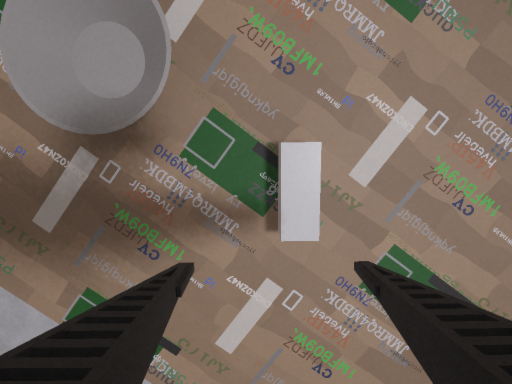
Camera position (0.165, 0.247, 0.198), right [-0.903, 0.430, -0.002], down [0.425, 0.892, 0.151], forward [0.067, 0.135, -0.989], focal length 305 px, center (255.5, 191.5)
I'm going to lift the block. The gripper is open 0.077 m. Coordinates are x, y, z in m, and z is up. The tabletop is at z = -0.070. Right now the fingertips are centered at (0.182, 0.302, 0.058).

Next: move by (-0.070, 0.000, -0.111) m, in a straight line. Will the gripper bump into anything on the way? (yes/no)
yes

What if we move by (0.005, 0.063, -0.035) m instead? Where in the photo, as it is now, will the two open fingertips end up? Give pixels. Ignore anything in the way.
(244, 334) and (367, 333)

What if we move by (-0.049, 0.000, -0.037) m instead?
(279, 208) and (409, 207)

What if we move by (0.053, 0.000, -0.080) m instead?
(153, 253) and (255, 253)

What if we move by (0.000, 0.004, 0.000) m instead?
(198, 274) and (357, 273)
